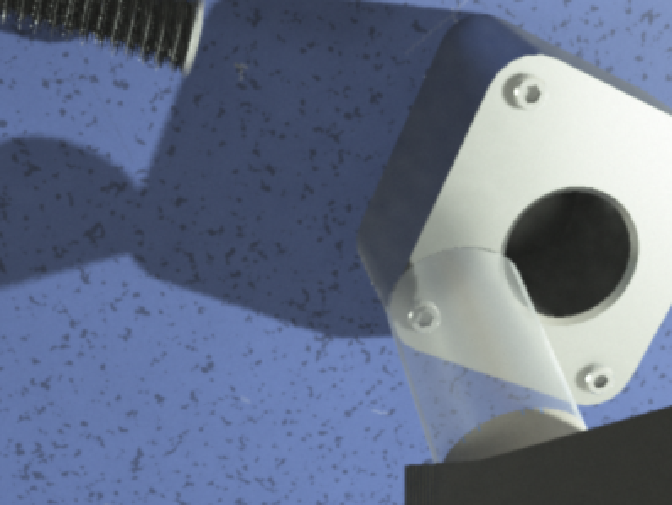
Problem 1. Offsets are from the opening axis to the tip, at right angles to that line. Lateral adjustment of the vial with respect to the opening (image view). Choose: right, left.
Right
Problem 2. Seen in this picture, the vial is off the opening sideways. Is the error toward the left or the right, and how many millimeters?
Toward the left, 20.4 mm
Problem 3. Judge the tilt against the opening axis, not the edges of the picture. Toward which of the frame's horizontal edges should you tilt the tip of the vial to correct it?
Toward the bottom edge
